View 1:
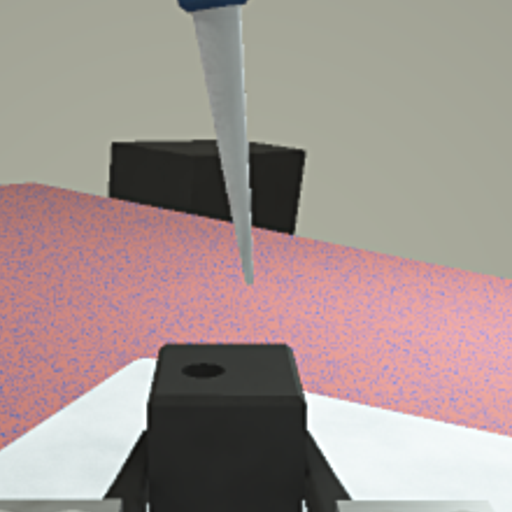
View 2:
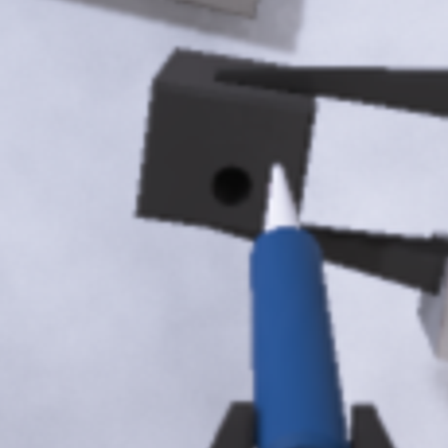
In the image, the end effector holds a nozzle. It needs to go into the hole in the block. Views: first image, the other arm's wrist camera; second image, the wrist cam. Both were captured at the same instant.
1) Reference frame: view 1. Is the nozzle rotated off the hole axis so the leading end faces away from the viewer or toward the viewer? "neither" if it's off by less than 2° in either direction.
away
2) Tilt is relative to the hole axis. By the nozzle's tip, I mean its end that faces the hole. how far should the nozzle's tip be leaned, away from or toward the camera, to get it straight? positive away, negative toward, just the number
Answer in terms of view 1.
-3°
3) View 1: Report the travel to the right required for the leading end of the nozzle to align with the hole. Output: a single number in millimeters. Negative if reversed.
-7
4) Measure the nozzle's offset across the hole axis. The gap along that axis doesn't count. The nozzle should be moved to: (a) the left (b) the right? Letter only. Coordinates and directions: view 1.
a
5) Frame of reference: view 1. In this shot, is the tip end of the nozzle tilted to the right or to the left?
It's tilted to the right.
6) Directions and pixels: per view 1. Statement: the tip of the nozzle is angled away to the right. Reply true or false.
true
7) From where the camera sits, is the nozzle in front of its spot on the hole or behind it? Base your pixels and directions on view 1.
in front
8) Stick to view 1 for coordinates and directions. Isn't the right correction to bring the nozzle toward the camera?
No
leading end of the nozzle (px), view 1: (249,283)
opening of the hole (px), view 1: (203,370)
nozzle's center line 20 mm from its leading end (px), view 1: (232,140)
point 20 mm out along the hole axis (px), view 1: (202,243)
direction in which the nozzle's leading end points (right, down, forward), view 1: [0.14, 0.92, 0.37]
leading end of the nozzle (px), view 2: (277,169)
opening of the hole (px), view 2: (232,186)
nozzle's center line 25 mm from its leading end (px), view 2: (282,225)
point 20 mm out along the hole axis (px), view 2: (227,211)
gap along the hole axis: 15 mm
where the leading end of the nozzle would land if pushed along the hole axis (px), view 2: (278,152)
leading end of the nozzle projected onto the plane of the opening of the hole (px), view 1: (248,385)
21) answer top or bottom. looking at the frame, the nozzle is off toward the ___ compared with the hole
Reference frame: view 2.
top
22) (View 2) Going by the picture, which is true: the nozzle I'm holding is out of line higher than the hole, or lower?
higher
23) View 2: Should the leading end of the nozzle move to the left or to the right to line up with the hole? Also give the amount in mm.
8 mm left
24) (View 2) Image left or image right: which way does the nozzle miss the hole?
Image right
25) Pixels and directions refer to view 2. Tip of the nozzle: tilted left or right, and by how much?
Left by 2°
